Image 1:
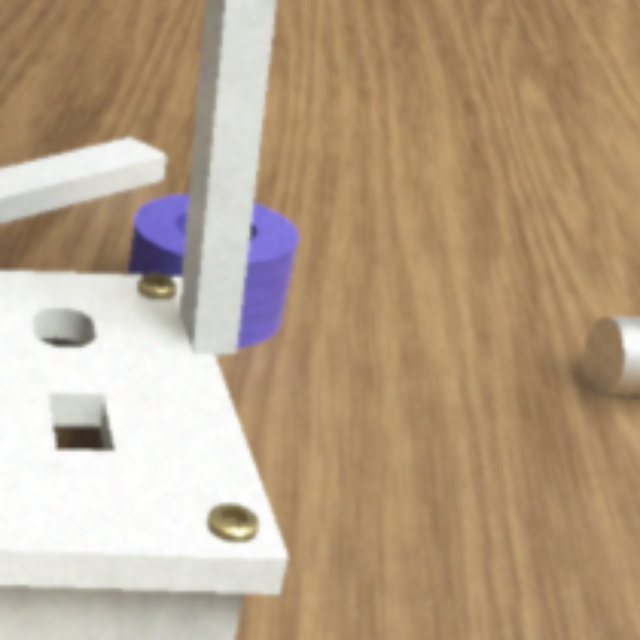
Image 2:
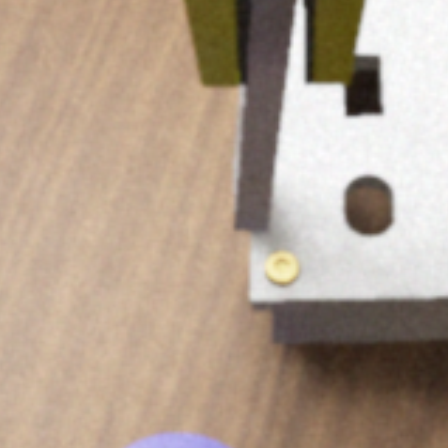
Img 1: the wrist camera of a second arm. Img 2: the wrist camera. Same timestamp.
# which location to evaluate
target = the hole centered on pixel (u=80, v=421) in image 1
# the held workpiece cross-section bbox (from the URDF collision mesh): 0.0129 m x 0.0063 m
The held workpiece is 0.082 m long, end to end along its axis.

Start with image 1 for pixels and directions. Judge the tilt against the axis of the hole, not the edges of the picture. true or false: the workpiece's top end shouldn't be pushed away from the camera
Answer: false

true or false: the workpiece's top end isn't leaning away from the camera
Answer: true

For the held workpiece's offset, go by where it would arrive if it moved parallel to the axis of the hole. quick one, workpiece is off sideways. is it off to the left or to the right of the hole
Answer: to the right

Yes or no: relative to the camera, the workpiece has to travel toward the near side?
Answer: Yes

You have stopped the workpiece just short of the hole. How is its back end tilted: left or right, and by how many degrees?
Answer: Left, 4°

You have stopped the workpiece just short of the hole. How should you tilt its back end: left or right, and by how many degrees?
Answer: Right, 4°

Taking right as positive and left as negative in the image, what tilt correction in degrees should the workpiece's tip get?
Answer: -4°
